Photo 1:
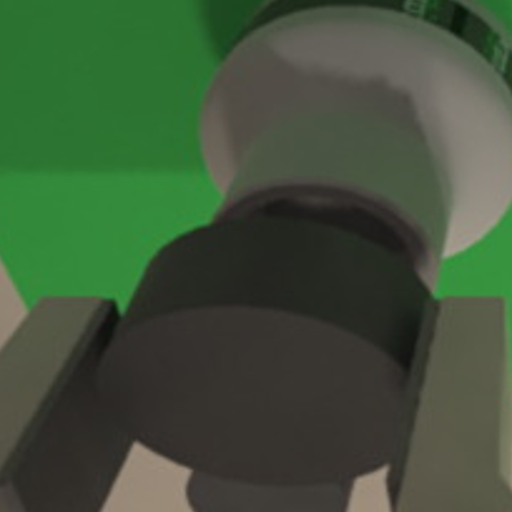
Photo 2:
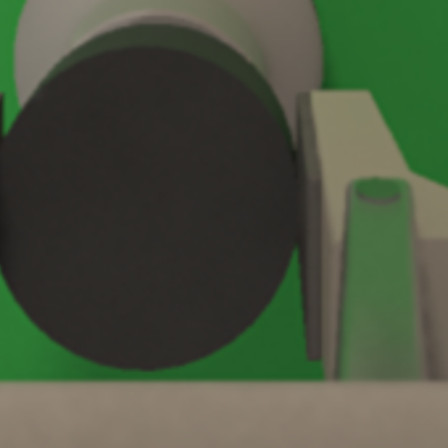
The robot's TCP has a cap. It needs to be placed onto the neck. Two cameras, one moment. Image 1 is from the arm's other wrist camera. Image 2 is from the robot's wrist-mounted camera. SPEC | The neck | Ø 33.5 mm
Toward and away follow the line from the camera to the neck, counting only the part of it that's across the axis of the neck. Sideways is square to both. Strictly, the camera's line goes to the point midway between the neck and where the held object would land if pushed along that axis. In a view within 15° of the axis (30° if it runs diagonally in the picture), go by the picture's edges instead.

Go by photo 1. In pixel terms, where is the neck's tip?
x=320, y=267
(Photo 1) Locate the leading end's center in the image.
x=292, y=313
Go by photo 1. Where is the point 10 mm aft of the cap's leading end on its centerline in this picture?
x=269, y=384
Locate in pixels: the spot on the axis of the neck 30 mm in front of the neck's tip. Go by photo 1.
x=246, y=471
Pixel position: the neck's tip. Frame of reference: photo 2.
x=155, y=123
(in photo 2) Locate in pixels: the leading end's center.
x=153, y=168
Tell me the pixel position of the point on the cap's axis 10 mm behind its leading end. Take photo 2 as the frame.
x=146, y=197
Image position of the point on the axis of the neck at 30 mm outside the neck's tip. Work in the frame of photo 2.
x=132, y=232
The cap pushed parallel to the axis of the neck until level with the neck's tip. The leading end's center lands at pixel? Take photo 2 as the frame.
x=159, y=137
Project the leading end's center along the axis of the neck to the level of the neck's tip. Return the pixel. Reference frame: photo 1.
x=313, y=257
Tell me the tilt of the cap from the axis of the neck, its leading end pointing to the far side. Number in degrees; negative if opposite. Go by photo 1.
-5
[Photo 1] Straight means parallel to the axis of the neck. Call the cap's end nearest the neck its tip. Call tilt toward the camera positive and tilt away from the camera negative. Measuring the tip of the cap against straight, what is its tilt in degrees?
+5°
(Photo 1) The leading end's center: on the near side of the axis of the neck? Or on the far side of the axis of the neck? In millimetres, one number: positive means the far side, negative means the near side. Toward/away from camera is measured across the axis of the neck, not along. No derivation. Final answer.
-2
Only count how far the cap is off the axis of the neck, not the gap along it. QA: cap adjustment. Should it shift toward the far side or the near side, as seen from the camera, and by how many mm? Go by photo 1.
Far side, 2 mm
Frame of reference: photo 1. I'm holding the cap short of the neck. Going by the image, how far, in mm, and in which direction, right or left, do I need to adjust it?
1 mm, right
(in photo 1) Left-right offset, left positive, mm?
1 mm
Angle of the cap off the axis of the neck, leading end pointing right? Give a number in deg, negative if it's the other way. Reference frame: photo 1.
-2
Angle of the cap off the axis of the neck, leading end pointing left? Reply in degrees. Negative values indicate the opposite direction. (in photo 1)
+2
